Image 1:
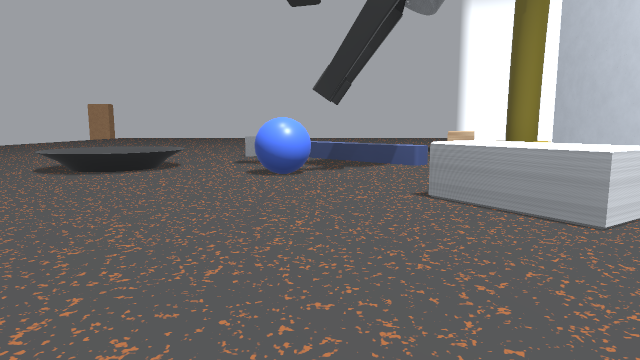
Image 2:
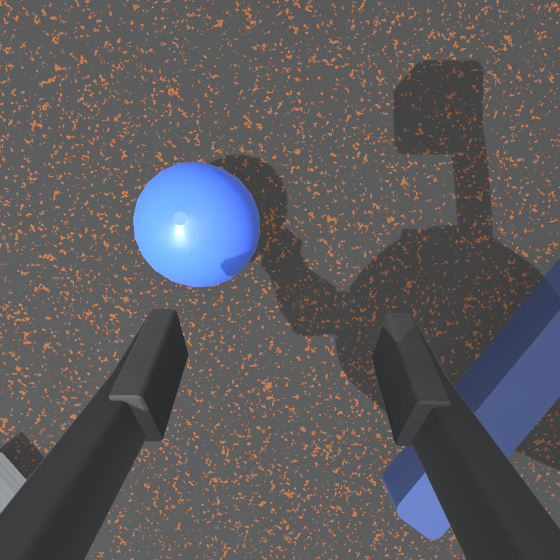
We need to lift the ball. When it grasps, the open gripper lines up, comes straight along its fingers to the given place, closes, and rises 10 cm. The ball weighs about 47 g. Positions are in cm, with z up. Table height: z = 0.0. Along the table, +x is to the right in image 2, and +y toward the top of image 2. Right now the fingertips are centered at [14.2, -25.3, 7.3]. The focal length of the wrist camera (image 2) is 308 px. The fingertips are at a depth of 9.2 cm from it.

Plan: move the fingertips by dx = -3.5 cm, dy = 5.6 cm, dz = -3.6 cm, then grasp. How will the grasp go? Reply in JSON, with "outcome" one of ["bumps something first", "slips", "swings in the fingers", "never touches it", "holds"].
{"outcome": "holds"}

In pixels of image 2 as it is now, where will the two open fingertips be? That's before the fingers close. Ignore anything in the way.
[123, 176] and [266, 178]

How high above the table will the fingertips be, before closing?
3.7 cm
